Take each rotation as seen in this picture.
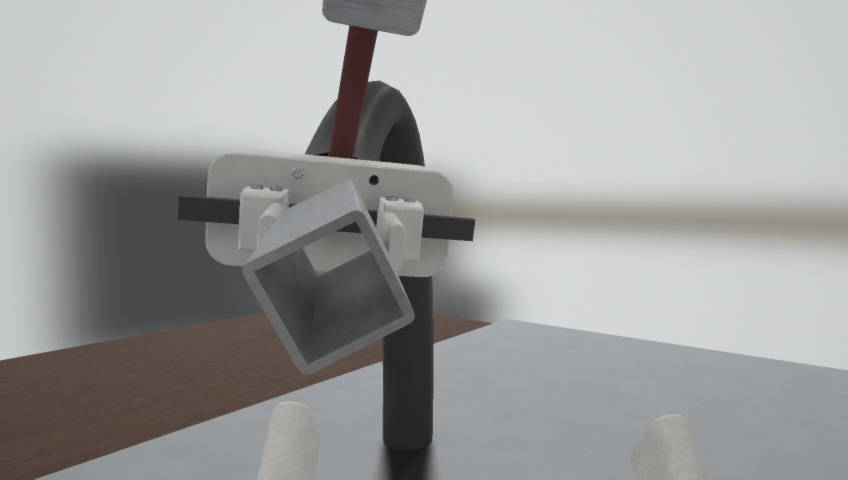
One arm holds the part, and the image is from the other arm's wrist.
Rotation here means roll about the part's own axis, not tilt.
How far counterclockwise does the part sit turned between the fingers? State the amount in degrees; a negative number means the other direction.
31
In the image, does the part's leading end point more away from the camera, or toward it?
toward
